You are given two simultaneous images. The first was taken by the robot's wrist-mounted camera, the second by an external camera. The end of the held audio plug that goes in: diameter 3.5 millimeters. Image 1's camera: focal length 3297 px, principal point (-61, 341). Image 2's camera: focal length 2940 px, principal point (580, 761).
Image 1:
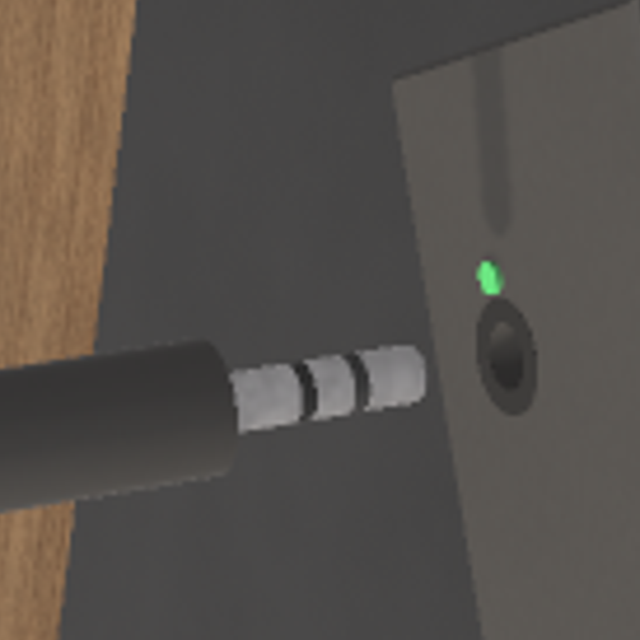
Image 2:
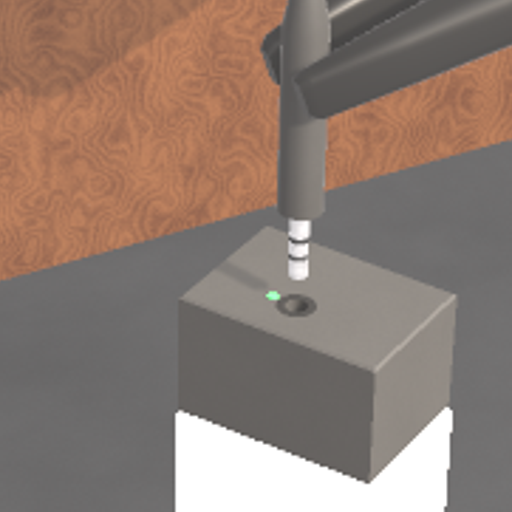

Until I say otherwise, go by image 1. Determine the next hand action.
It's lined up and straight, so slide it straight in.
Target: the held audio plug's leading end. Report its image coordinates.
(418, 372)
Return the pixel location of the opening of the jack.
(506, 357)
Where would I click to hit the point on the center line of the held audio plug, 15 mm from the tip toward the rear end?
(192, 409)
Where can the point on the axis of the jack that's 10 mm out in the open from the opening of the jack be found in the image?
(360, 381)
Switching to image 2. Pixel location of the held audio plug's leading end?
(297, 276)
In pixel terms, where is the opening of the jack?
(296, 305)
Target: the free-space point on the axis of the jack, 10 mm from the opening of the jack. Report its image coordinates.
(297, 258)
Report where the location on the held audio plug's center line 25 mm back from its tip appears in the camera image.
(301, 152)
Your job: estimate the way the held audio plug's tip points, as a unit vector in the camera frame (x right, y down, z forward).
[-0.09, 0.74, 0.67]
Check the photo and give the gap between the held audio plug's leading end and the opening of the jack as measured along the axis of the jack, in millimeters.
6
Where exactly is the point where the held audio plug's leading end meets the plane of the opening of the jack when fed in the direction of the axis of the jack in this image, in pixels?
(296, 305)
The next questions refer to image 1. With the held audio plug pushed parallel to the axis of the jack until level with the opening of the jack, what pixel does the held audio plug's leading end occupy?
(507, 357)
